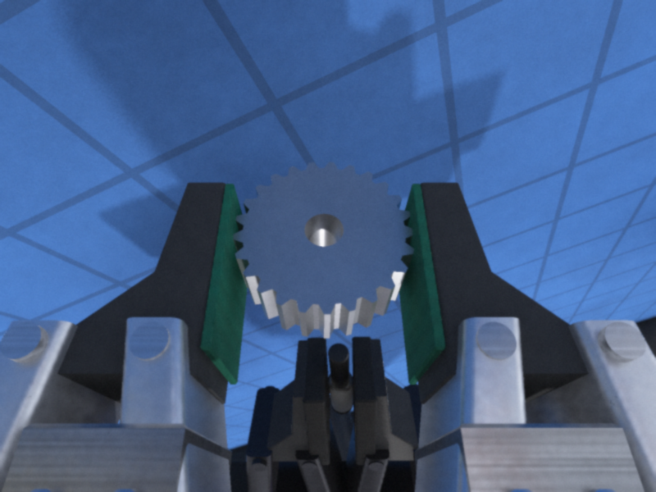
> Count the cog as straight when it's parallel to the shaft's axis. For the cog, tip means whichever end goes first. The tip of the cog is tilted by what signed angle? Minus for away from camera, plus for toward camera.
-3°

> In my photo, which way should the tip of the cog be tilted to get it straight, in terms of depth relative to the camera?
Toward the camera

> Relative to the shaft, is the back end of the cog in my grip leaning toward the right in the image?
Yes

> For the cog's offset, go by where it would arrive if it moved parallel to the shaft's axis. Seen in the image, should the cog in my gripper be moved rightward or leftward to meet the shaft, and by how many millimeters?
Rightward, 1.4 mm
